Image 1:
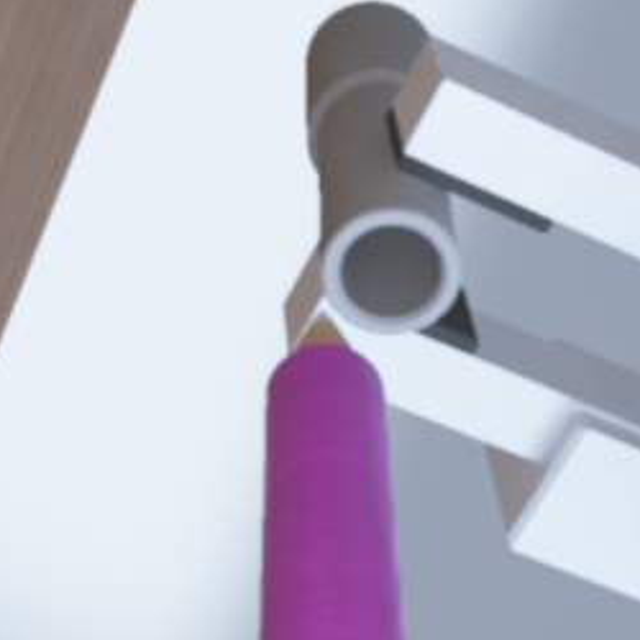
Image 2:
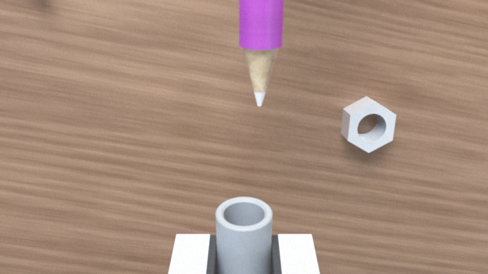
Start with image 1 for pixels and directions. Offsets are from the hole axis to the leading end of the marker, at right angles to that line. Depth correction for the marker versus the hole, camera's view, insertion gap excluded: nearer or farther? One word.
farther
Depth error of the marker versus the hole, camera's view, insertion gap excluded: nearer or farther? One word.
nearer
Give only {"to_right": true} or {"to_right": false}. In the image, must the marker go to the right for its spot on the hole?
{"to_right": true}
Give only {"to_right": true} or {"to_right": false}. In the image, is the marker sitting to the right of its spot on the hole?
{"to_right": false}
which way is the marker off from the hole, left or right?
left
